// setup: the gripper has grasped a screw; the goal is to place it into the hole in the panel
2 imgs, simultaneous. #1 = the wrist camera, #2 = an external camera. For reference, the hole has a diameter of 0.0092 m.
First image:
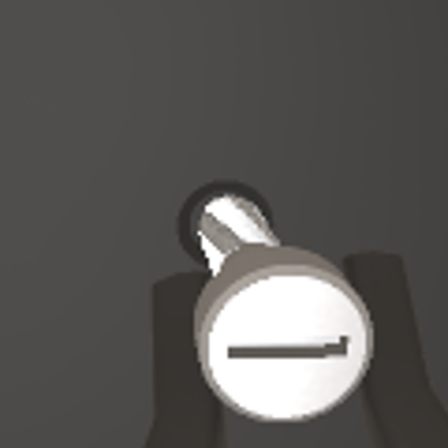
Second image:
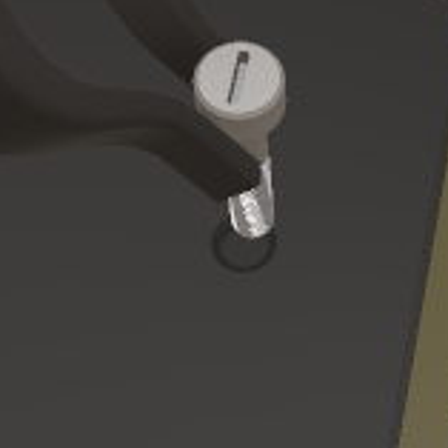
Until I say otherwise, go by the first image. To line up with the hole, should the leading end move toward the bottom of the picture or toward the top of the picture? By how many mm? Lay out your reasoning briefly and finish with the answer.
Leading end at [230, 225], hole at [225, 225]
Gap along the axis ≈ 9.1 mm
Pushed straight in, it lands at [224, 210]
Its miss has a component of 15.2 px toward the top of the picture
Scale that way ≈ 7.23 px/mm
Offset = 15.2 / 7.23 = 2.1 mm
Answer: Down, 2.1 mm
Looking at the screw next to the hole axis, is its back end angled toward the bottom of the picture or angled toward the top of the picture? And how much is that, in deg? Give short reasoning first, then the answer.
Leading end at [230, 225]
30 mm back along its center line: [260, 288]
If it were straight, that would be at [260, 288]
The difference has a component of 0.0 px toward the bottom of the picture
At about 9.14 px/mm, that's 0.0 / 9.14 = 0.0 mm
Its back end leans asin(0.0 / 30) = 0° that way
Answer: 0°
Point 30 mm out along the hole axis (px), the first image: [251, 285]
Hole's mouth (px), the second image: [244, 242]
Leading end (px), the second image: [252, 220]
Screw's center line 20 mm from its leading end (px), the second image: [247, 167]
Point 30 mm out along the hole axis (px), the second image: [235, 164]
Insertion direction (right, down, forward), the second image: [-0.01, 0.49, 0.87]
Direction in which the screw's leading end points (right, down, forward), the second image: [-0.01, 0.49, 0.87]
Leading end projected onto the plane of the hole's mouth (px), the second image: [255, 243]
